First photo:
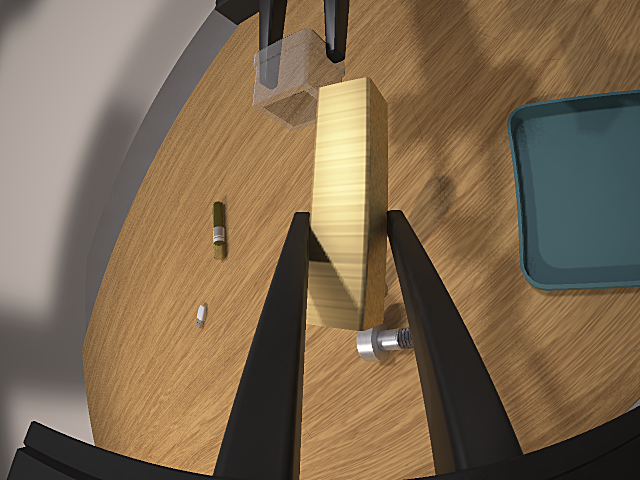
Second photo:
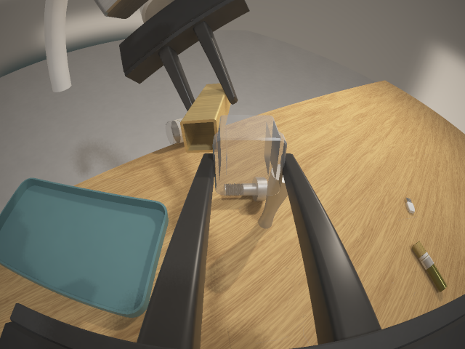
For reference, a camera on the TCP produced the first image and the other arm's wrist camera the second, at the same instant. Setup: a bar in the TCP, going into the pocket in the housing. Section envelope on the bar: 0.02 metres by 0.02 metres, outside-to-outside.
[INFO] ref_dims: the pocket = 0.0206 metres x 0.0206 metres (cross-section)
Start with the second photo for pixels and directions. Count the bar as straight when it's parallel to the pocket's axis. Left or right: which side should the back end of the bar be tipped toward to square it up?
Left
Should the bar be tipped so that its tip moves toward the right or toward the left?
Its tip should move toward the right.
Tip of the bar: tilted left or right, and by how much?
Left by 4°
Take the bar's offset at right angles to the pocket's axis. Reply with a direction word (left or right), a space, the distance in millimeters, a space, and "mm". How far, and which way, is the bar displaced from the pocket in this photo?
left 25 mm
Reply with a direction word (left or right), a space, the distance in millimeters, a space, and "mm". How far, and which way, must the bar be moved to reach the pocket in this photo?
right 25 mm
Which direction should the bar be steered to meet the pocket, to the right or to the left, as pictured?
It should be steered to the right.
